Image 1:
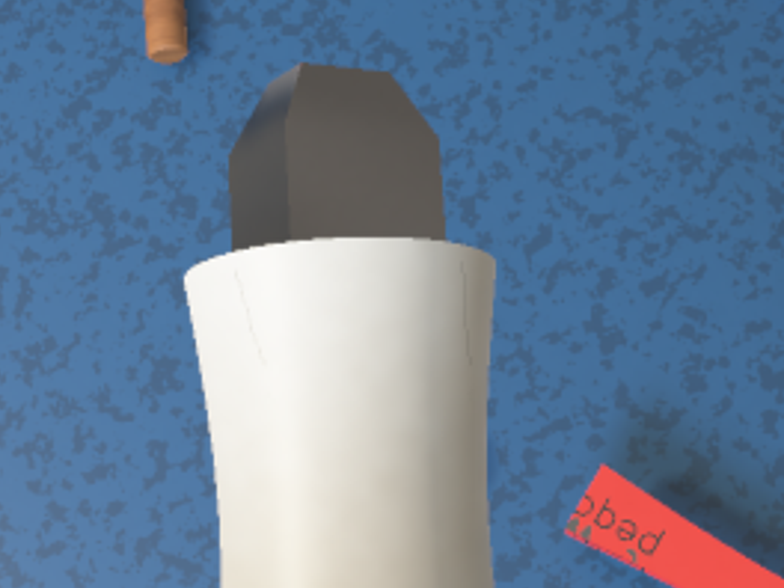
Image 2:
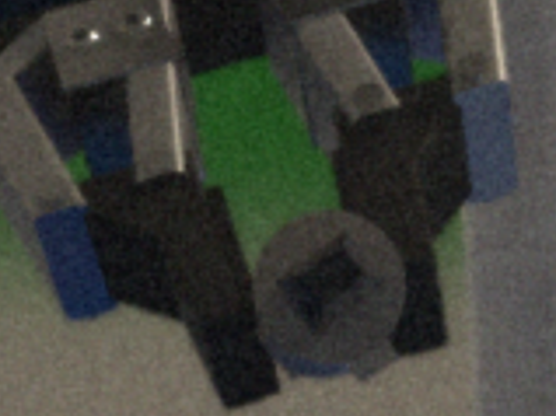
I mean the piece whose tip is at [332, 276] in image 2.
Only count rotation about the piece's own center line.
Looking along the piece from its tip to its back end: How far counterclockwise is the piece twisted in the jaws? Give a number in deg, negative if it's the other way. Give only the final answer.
21
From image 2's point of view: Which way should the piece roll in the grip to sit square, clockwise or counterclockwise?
clockwise
